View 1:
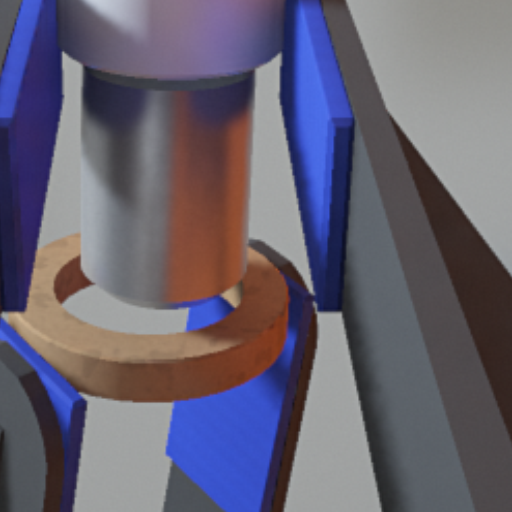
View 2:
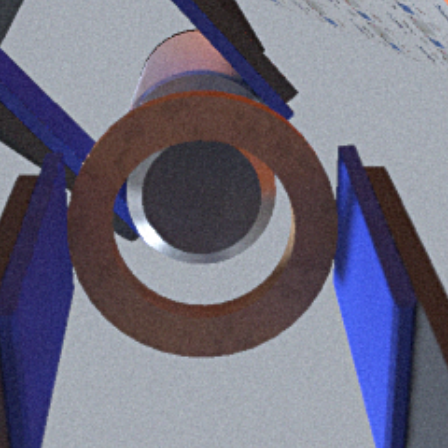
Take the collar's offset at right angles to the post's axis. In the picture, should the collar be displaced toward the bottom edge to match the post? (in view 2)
No

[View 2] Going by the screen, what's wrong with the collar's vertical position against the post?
It's low
